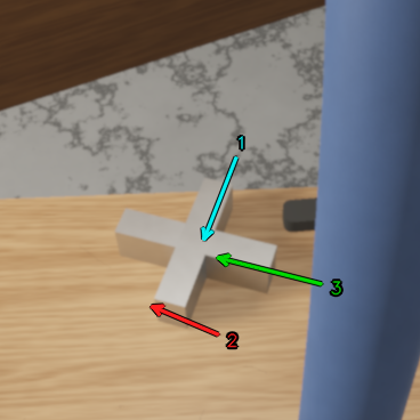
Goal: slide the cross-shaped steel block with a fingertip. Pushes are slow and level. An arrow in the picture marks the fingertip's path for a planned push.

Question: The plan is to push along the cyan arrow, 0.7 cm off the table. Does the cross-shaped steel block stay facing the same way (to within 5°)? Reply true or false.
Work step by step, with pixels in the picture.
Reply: The push goes from (236, 158) to (204, 238).
In the picture, it goes mostly down.
The center of mass is at (196, 250). Projected to the push's height, it's at (196, 257).
The push's line passes through the center of mass.
Pushing down, through the center of mass, slides it with almost no turn.
Answer: true
